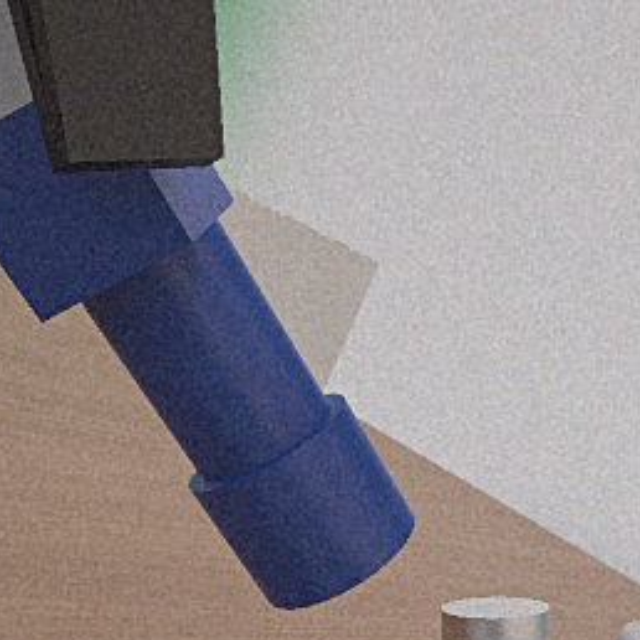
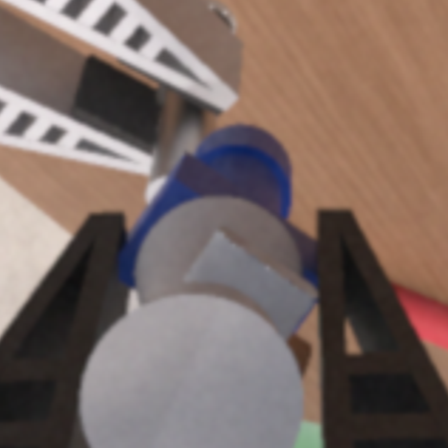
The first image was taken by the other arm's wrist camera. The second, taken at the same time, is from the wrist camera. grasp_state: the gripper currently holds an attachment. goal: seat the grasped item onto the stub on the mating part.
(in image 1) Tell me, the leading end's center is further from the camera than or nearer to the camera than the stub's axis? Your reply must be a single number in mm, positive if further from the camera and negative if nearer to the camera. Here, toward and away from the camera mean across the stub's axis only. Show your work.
Image 1: leading end at (342, 558), stub at (495, 607)
Image 2: leading end at (240, 174), stub at (177, 197)
Let g be the gap along the axis, d the offset away from image 1's camera, and s the offset to the right in image 1
s ≈ -16.1 mm
In image 1 it looks 5.4 mm out along the axis: 0.98 g + 0.19 d + 0.01 s = 5.4
In image 2 it looks 10.4 mm across the axis (right is positive): 0.93 d - 0.36 s = 10.4
Solving: g = 4.7 mm, d = 5.0 mm
=> 5.0

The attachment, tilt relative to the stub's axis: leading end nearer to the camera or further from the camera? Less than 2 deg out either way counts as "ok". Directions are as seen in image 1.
Further
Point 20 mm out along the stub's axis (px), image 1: (493, 415)
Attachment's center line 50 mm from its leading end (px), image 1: (45, 99)
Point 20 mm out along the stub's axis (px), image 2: (163, 287)
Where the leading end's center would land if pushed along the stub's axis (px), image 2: (242, 154)
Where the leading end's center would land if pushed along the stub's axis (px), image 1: (344, 601)

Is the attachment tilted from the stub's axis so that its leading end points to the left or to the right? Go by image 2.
Right

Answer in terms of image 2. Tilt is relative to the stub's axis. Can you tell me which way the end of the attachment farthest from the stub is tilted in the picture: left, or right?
Left
